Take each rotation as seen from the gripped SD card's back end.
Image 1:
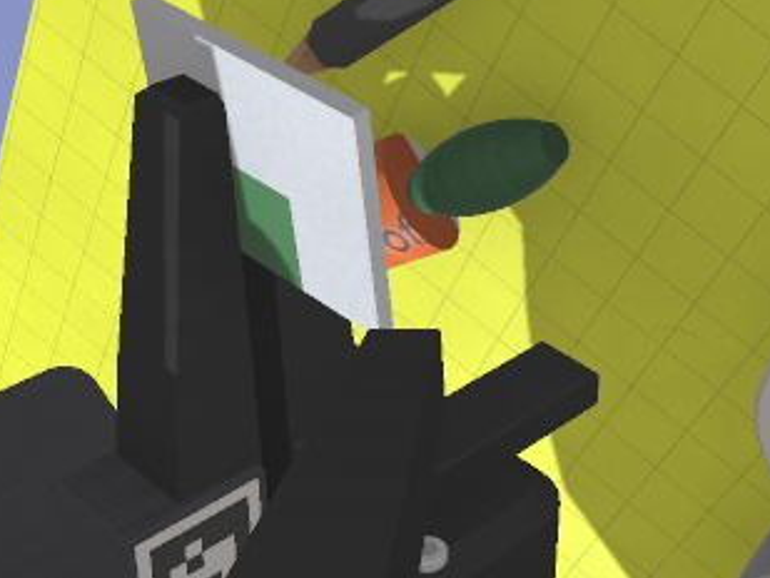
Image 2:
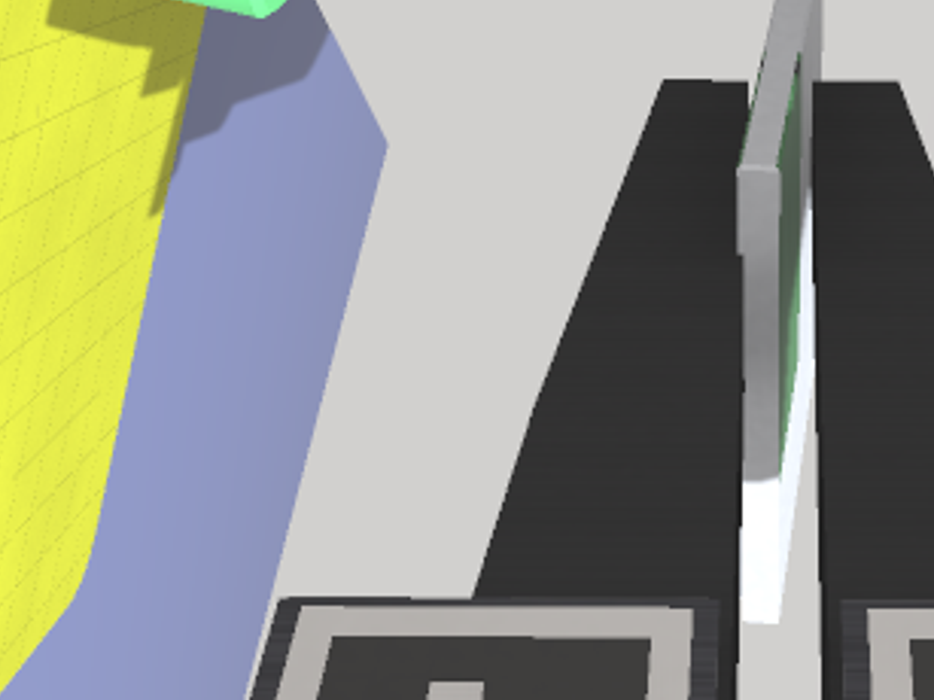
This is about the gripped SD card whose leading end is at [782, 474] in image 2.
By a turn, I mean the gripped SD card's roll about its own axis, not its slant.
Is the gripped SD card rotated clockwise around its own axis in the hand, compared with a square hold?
yes
